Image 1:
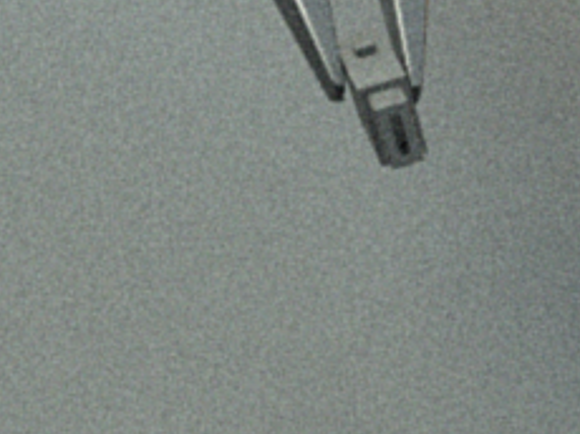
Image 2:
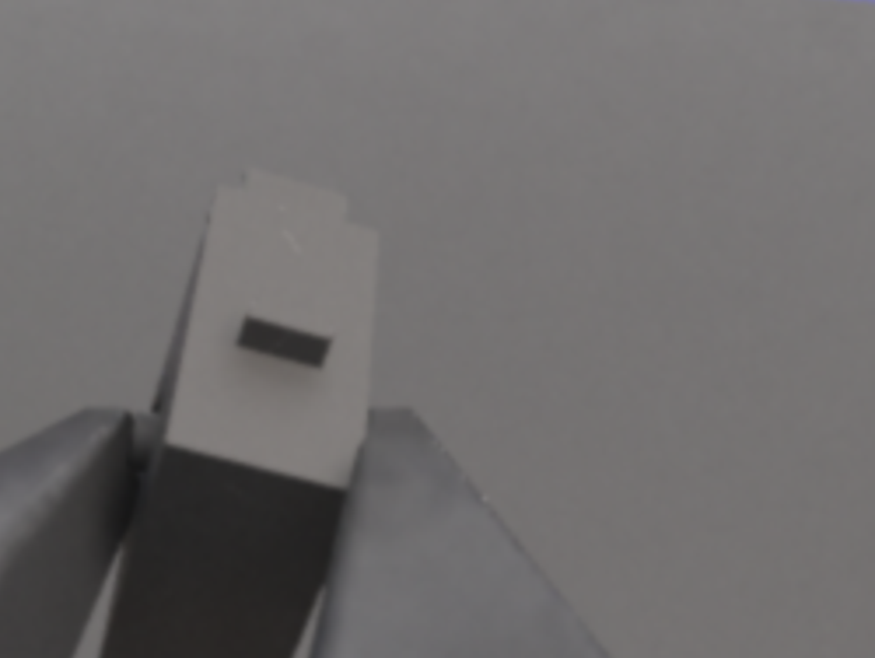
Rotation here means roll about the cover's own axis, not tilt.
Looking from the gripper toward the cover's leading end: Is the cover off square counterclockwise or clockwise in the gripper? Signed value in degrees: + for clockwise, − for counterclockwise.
19
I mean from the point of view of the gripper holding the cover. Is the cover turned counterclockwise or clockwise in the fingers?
Clockwise
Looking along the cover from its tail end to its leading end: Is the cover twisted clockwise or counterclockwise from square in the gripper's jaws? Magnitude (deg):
Clockwise, 19 deg
